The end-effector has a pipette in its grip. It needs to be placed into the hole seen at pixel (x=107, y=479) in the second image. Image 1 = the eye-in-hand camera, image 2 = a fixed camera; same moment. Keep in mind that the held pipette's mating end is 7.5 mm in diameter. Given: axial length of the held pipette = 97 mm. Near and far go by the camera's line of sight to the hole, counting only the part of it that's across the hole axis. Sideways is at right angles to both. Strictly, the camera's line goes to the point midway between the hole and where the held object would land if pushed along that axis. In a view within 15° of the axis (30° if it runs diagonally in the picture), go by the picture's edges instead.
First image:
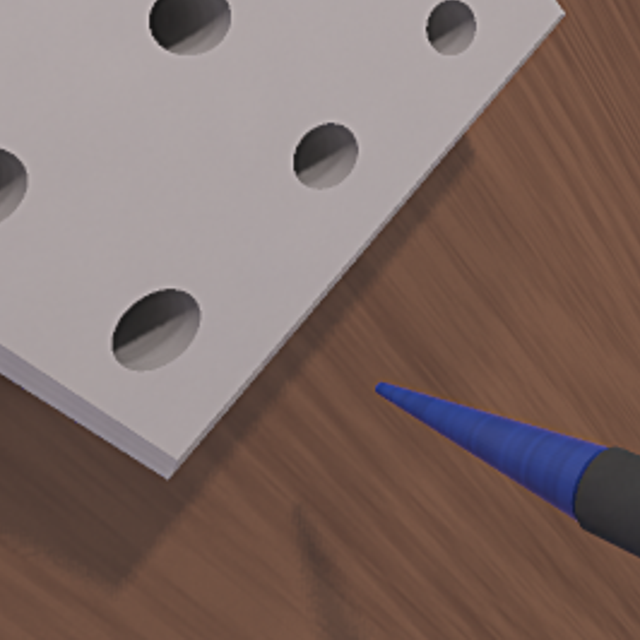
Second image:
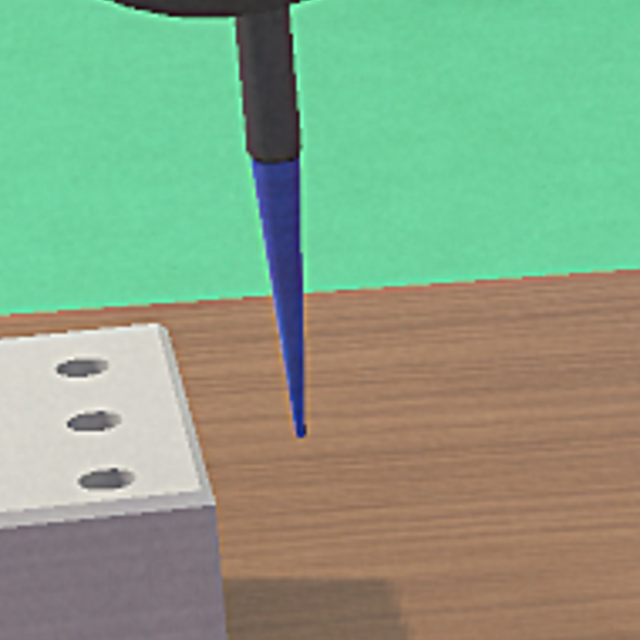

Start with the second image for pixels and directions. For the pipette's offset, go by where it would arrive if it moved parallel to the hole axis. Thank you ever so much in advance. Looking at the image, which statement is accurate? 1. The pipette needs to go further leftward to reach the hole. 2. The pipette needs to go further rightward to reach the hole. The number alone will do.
1
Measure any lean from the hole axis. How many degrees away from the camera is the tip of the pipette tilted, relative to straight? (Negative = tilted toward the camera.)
2°
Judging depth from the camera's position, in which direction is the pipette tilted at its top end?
Toward the camera's position
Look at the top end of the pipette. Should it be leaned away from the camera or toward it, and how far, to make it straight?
Away from the camera, 2 degrees
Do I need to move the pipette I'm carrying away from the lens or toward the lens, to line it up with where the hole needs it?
I need to move it toward the lens.
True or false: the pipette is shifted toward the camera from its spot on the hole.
False
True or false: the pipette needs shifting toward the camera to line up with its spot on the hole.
True
